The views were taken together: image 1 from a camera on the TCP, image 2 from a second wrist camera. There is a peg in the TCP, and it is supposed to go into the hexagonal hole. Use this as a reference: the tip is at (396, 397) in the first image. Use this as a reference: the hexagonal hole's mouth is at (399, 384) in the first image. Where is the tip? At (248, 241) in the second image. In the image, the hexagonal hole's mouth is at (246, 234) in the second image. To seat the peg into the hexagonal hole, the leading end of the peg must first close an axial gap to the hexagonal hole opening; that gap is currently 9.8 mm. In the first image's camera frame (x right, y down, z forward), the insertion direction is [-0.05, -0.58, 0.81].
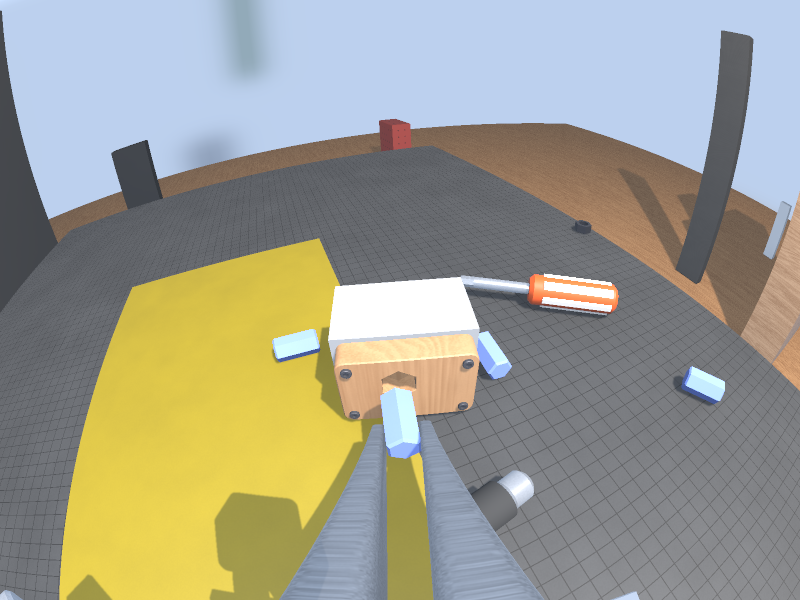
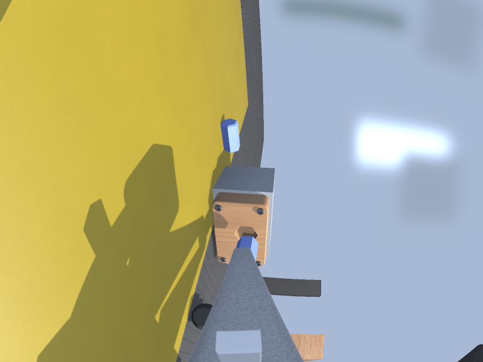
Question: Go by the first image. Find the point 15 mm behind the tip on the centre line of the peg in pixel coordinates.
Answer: (400, 424)

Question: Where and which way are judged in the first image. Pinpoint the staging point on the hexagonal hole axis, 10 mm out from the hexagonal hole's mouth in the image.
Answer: (400, 401)

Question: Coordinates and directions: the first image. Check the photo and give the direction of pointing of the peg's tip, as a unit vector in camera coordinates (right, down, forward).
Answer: [-0.11, -0.57, 0.81]

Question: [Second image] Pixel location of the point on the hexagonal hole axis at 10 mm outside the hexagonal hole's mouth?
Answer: (244, 243)

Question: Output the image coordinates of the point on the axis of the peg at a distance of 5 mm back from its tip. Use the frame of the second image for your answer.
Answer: (247, 246)

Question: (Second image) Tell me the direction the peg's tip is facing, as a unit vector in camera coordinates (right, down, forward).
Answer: [0.18, -0.50, 0.85]

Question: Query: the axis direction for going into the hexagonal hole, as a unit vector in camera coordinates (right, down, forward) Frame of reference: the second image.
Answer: [0.18, -0.45, 0.88]

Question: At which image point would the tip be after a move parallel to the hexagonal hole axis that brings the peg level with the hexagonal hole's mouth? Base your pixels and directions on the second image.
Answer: (250, 233)

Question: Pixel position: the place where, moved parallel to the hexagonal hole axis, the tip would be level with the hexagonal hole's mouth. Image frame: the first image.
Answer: (395, 380)

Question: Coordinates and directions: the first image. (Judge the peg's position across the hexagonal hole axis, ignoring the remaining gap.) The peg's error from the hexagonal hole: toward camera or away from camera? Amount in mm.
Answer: Toward camera, 3.1 mm.

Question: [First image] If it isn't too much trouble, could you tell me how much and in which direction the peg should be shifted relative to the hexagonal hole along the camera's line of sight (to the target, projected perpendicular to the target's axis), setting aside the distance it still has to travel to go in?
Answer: 3.1 mm away from the camera

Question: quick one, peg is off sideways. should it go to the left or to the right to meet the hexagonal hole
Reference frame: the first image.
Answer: to the right

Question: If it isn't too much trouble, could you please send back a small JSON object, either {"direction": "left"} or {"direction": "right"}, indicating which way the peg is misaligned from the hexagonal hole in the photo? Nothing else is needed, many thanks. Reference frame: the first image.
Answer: {"direction": "left"}

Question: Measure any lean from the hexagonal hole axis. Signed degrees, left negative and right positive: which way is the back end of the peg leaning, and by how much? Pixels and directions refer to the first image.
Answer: +3.5°

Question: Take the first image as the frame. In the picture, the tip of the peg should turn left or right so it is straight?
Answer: right
